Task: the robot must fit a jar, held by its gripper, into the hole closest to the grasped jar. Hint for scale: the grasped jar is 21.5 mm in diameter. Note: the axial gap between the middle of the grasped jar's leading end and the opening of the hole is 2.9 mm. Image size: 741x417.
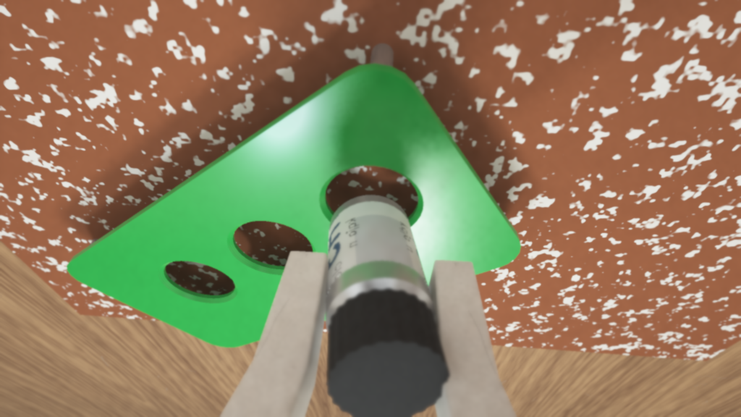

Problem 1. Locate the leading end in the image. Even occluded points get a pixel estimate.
(368, 226)
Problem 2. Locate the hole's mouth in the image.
(371, 205)
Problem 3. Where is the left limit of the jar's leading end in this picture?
(336, 225)
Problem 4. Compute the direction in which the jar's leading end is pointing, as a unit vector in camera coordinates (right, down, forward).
[-0.06, -0.50, 0.87]
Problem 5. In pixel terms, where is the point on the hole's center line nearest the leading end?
(370, 213)
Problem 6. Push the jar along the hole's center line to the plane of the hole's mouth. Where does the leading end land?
(369, 218)
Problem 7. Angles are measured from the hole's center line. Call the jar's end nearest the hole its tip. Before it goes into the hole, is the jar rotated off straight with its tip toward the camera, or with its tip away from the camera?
It's rotated with its tip away from the camera.
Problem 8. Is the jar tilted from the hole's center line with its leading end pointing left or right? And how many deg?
6.5° left
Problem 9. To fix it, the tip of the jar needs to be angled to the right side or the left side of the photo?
It needs to be angled to the right side.
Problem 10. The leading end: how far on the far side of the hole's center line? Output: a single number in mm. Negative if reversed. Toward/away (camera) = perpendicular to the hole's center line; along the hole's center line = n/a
5.3
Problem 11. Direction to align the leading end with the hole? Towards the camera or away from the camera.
towards
